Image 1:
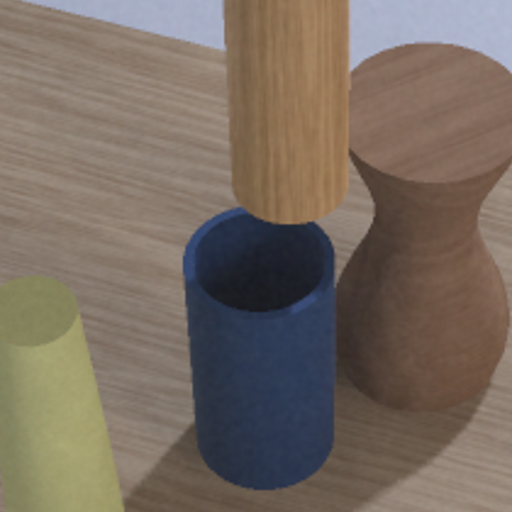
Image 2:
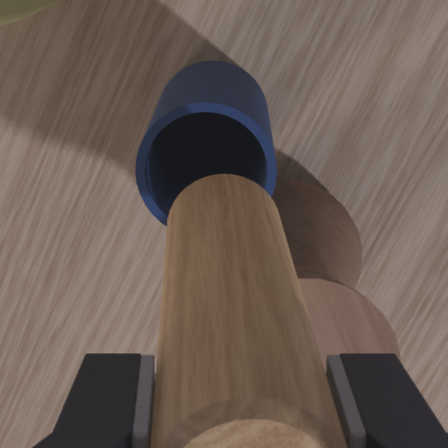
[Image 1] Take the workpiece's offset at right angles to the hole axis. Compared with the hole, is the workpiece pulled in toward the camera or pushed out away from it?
Pushed out
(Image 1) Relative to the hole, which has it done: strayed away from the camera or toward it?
away
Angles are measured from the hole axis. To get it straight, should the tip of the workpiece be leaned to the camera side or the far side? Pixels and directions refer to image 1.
Lean it 3° to the far side.
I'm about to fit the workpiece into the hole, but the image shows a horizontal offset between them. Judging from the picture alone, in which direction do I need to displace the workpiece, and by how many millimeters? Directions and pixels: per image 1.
Left, 8 mm.
